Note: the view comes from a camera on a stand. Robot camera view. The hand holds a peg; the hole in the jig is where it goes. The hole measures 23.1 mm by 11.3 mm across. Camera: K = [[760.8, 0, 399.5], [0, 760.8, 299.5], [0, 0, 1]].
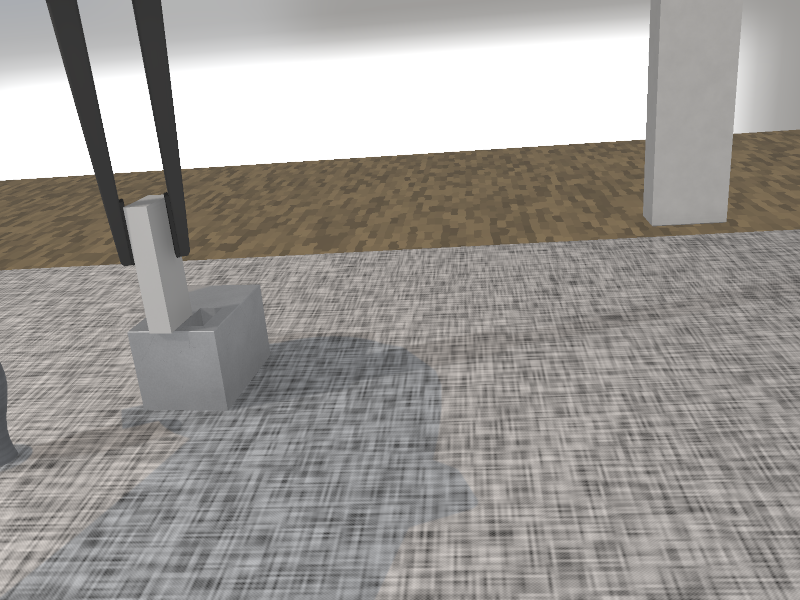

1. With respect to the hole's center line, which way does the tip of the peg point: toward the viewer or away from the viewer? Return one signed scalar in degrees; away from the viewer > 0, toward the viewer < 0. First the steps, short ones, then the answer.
If it were straight, the peg would be seen about 70° from end-on
It's seen about 70° from end-on
Its tail end leans 70 - 70 = 0°
Final answer: 0
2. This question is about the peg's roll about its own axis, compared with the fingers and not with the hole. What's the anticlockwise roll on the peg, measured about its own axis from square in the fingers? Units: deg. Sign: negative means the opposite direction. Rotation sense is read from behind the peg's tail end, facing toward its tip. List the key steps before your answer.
Across its tip, its midline runs from (160, 323) to (182, 323)
Square in the fingers, that would run from (159, 325) to (183, 321)
So it's rolled about 31° clockwise
Final answer: -31
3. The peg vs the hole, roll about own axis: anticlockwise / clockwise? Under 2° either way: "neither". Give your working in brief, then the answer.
Across its tip, its midline runs from (160, 323) to (182, 323)
Matched to the hole, that would run from (160, 323) to (182, 323)
So it's rolled about 0°
Final answer: neither
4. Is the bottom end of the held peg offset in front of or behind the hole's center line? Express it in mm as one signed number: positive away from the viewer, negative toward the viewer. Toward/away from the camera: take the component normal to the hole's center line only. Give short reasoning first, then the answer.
Tip at (171, 323), hole at (201, 316)
Gap along the axis ≈ 0.4 mm
Pushed straight in, it lands at (171, 324)
Its miss has a component of 2.1 px toward the viewer
Scale that way ≈ 0.72 px/mm
Offset = 2.1 / 0.72 = 2.9 mm
Final answer: -2.9
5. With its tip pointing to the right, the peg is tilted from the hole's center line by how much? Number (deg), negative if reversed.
0
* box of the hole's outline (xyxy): [180, 307, 221, 326]
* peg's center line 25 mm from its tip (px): (161, 273)
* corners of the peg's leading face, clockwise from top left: (149, 333), (171, 314), (192, 314), (171, 333)
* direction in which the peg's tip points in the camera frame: [0.08, 0.93, 0.35]
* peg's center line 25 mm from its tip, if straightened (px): (161, 273)
